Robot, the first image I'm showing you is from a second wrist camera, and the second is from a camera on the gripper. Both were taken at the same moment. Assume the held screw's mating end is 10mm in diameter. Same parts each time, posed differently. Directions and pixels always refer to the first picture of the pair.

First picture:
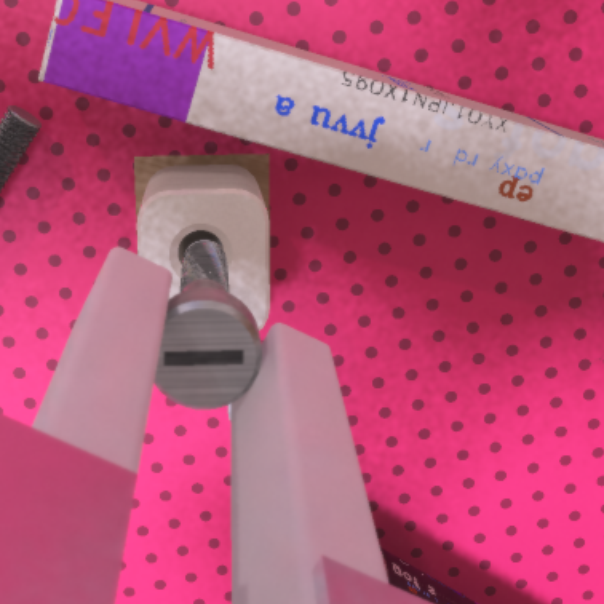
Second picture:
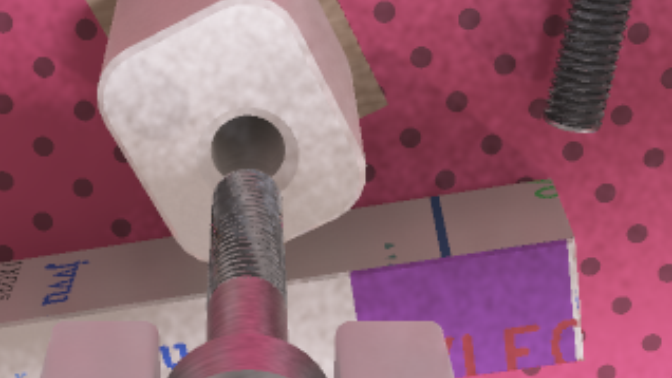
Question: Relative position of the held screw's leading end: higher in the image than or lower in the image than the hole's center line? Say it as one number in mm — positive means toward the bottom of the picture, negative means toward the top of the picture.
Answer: -1.3
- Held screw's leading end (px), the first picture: (204, 260)
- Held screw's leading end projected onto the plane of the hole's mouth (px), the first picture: (204, 249)

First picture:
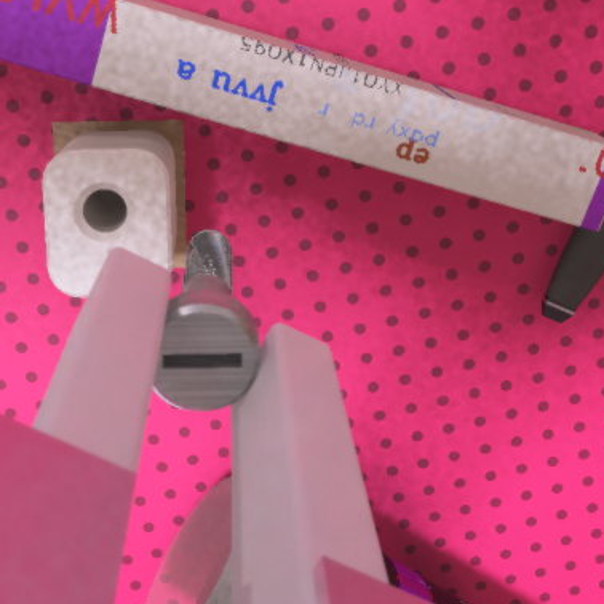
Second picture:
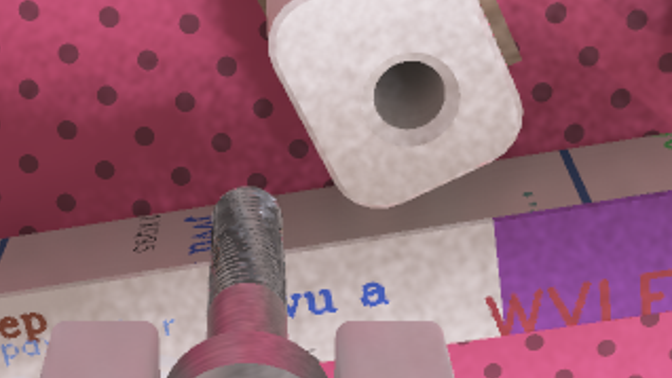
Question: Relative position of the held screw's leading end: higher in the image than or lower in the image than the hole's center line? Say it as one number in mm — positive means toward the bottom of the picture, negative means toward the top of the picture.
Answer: 3.9
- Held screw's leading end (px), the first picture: (209, 250)
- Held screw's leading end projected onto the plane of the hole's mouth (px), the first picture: (209, 227)

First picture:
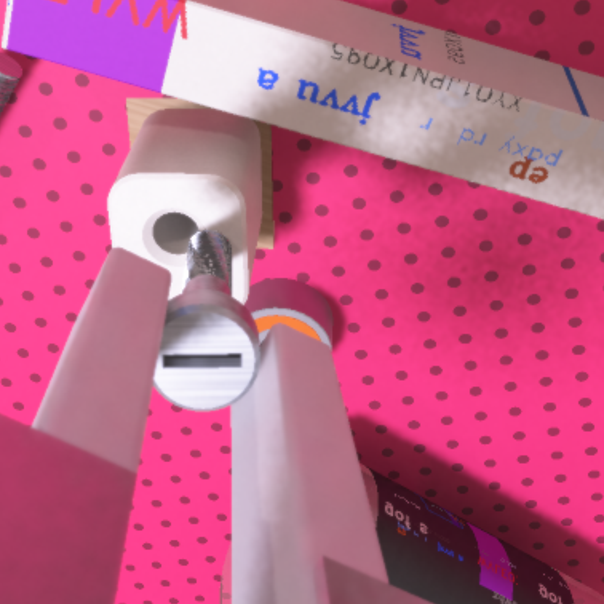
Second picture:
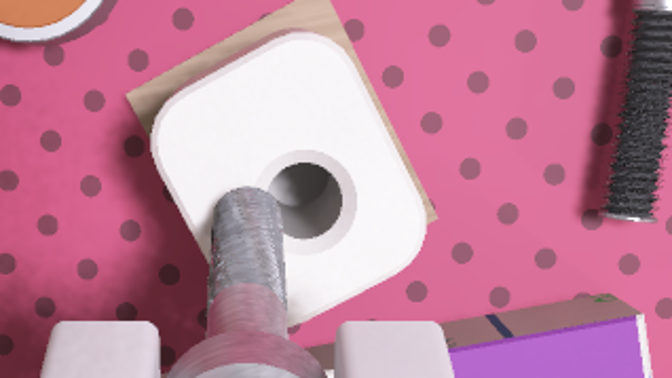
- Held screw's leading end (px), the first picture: (209, 250)
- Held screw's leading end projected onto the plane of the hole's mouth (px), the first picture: (210, 246)

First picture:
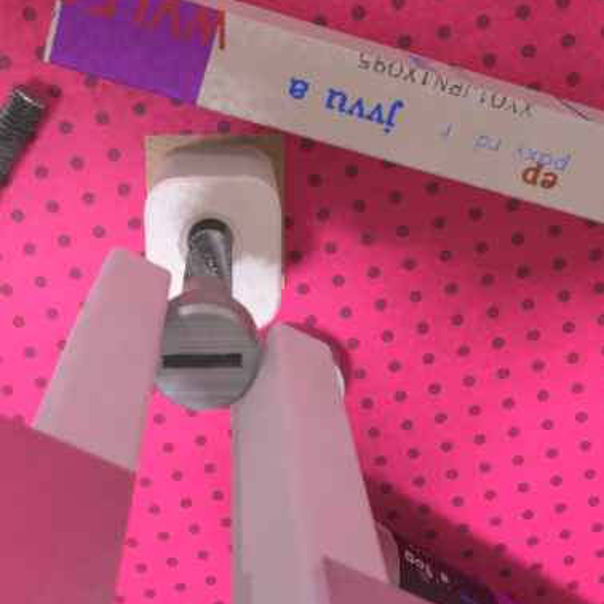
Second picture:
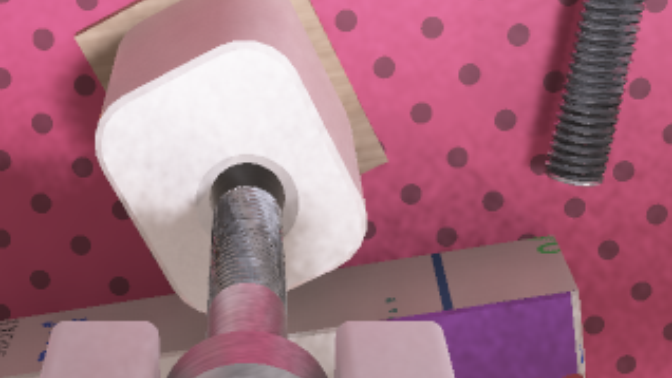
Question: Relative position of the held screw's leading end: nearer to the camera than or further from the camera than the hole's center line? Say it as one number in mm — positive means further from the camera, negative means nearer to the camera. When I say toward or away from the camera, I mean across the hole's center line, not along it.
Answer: 0.0
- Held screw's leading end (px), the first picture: (209, 250)
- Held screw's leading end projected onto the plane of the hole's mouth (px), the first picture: (210, 243)

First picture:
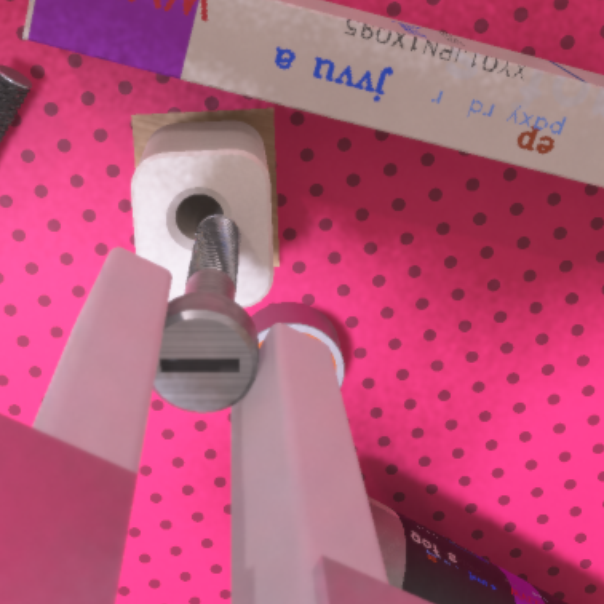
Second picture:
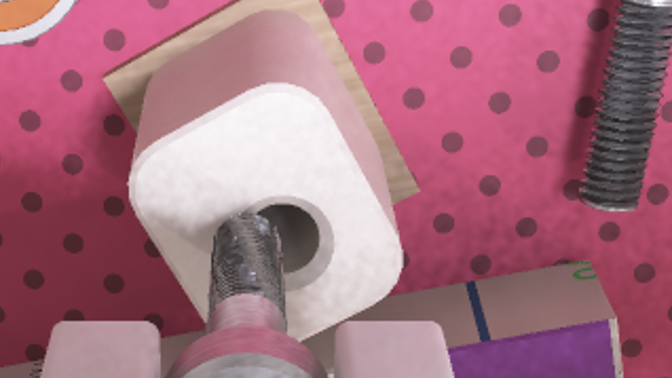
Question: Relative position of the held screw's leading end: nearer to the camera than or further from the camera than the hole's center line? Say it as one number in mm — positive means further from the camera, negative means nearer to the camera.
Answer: 2.5
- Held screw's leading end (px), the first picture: (218, 234)
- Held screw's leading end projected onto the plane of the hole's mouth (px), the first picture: (218, 232)
